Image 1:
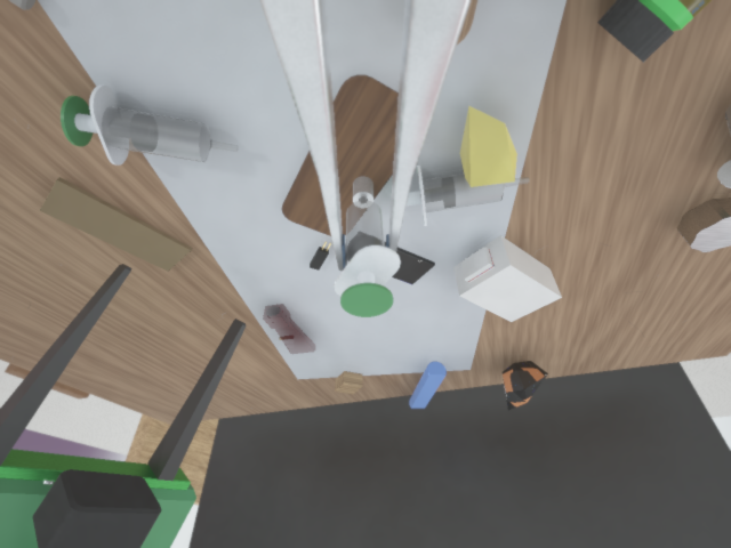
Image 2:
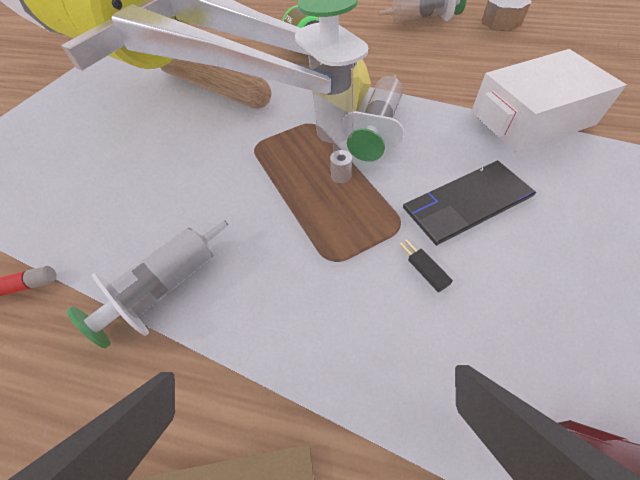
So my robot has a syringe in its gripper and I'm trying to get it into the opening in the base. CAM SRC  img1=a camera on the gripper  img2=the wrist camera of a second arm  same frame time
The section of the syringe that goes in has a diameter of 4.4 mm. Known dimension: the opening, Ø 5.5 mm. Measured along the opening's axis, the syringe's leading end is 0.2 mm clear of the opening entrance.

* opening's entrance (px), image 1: [363, 200]
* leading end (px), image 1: [363, 196]
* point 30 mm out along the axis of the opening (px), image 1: [363, 236]
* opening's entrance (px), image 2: [341, 157]
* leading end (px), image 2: [336, 155]
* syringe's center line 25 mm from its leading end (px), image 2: [334, 116]
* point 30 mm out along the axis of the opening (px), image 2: [341, 111]
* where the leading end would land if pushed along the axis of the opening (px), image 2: [336, 155]
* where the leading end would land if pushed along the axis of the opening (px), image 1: [363, 196]
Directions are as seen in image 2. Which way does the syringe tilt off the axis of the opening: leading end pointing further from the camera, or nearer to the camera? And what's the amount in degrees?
2° nearer
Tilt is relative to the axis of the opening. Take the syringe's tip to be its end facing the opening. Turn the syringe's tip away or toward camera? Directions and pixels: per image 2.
away
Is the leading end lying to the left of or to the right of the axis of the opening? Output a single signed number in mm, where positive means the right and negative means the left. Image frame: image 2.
-3
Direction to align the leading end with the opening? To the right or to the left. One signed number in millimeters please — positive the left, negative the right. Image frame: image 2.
-3
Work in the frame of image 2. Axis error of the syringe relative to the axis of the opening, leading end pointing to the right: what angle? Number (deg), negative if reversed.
2
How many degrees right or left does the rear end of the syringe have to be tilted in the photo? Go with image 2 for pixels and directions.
2° right.
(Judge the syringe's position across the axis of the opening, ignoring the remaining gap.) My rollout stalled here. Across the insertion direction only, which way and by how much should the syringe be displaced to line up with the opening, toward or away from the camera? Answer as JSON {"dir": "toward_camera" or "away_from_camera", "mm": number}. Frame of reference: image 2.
{"dir": "toward_camera", "mm": 2}
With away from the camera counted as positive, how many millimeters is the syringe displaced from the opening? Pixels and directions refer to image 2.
2 mm
